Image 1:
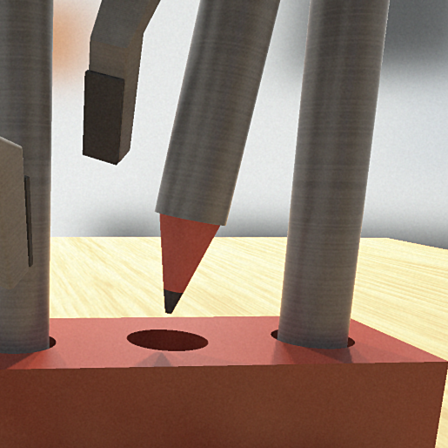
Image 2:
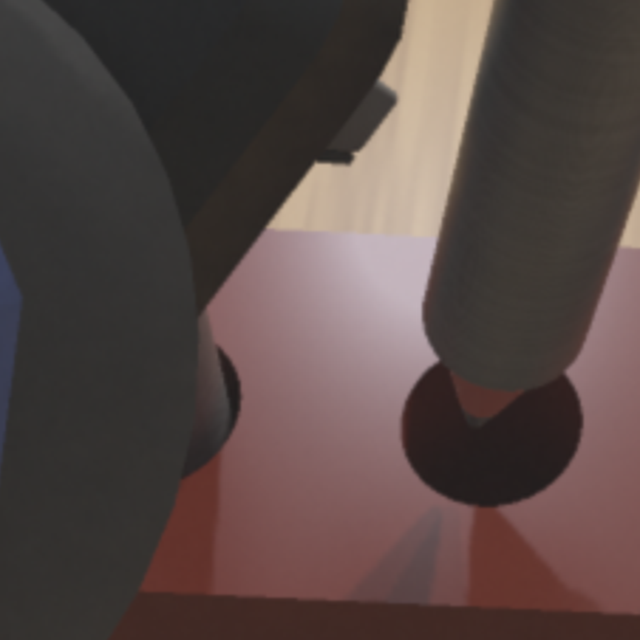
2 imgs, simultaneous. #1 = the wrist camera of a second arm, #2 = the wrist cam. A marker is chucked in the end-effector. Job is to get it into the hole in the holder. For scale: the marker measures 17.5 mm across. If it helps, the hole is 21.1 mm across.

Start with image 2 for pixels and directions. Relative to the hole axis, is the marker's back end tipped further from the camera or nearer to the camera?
nearer
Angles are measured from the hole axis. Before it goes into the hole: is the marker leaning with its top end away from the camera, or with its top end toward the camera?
toward
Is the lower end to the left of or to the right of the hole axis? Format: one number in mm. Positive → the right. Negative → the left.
-1.9
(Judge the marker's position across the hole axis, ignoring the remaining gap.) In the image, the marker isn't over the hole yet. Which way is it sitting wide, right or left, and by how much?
Left, 1.9 mm
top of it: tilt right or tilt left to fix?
left
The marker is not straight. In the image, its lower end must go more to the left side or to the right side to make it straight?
right
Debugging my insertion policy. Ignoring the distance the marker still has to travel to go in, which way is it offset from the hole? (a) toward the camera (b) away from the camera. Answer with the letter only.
a
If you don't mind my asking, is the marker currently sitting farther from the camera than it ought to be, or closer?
closer
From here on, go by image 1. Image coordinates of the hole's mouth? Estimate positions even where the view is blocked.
[167, 339]
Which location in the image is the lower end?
[168, 313]
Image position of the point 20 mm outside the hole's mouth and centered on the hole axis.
[171, 263]
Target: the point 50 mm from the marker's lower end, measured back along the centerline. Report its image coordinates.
[215, 107]
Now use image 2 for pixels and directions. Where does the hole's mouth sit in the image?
[491, 422]
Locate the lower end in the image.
[475, 420]
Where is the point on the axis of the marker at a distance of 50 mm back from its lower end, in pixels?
[545, 180]
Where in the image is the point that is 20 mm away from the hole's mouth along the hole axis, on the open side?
[487, 333]
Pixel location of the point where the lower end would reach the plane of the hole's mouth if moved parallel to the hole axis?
[477, 454]
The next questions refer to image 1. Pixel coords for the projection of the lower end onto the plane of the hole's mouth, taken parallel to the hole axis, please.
[166, 344]
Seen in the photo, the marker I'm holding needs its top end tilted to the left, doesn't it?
Yes
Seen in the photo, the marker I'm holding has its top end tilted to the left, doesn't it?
No
